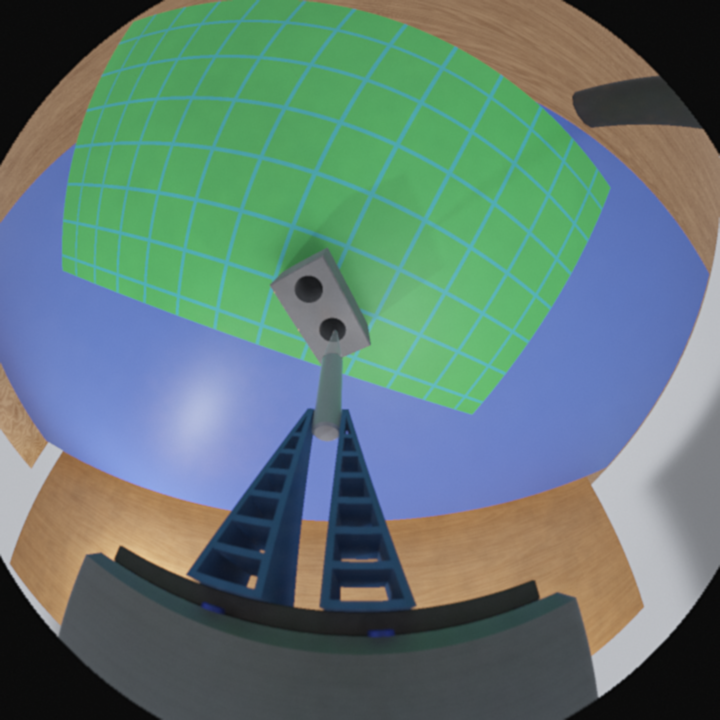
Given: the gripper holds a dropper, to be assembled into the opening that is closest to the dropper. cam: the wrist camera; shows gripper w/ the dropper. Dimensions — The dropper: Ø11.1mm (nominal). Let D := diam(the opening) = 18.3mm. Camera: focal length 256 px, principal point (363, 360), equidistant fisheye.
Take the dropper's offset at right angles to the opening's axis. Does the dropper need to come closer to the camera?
No.

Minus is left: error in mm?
1.9 mm
